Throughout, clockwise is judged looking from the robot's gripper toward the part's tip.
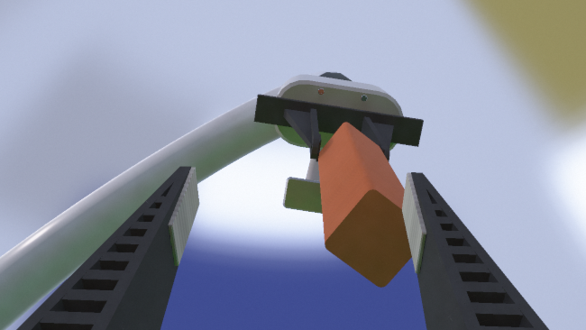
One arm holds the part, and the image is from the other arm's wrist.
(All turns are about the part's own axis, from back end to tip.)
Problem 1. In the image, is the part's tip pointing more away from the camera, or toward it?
toward

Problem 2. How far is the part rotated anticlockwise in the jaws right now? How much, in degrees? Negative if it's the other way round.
29.0

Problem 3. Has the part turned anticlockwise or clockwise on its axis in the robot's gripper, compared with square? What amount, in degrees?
anticlockwise, 29.0°
